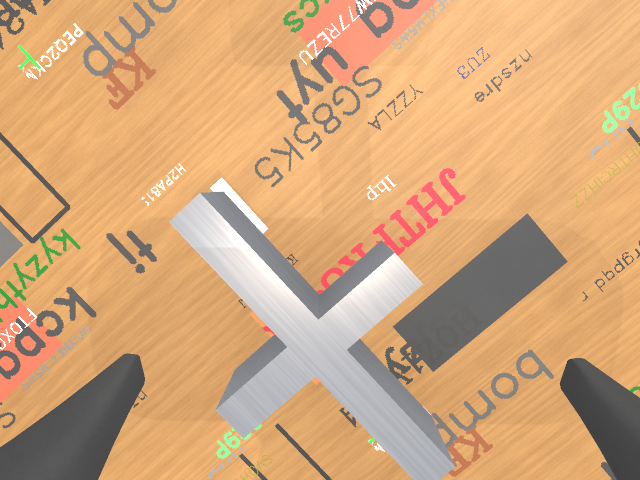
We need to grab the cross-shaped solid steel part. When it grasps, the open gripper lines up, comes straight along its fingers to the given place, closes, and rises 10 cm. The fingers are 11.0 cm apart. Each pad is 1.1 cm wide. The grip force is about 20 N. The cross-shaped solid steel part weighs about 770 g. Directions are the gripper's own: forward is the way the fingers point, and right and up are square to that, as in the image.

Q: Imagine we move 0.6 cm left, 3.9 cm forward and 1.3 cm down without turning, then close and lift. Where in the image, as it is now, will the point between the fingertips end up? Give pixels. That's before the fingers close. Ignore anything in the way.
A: [326, 316]

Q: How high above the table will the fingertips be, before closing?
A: 2.8 cm

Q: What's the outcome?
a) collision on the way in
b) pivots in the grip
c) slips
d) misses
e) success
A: e
